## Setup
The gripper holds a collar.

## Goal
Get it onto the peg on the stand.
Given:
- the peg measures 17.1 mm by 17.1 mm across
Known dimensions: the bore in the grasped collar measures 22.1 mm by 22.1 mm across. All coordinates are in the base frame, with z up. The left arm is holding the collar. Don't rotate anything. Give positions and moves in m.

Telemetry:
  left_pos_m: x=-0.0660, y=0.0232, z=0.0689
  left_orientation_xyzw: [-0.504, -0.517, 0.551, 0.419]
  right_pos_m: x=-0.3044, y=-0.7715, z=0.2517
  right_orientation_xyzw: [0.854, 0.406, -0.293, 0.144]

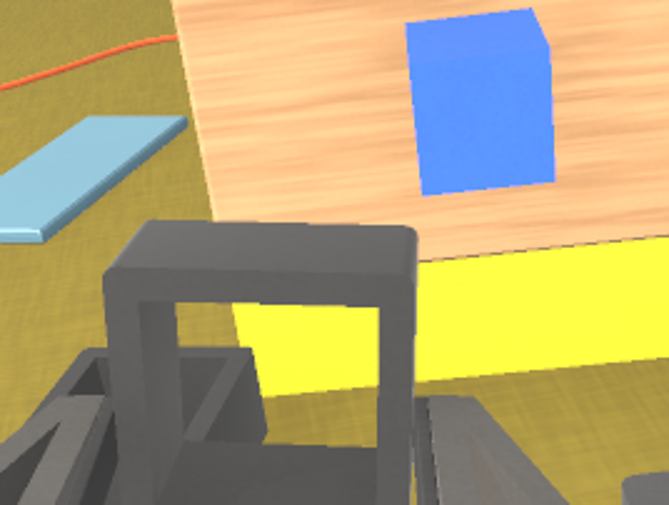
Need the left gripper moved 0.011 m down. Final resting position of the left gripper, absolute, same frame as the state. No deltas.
x=-0.0660, y=0.0232, z=0.0579
